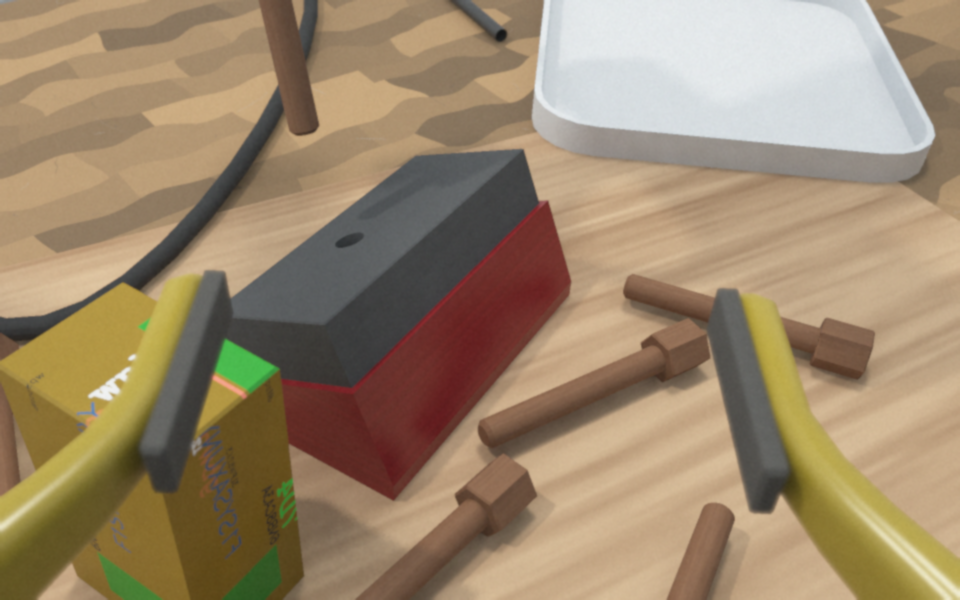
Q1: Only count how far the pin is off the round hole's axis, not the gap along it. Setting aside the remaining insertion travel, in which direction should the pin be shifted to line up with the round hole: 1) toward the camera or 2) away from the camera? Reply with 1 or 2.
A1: 1
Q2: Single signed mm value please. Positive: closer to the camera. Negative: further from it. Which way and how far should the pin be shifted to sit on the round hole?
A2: 6.7
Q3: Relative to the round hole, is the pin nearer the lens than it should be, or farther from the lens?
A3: Farther
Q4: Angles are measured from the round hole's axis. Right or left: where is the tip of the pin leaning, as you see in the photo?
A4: left
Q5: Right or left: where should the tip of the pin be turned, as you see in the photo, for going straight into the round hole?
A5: right
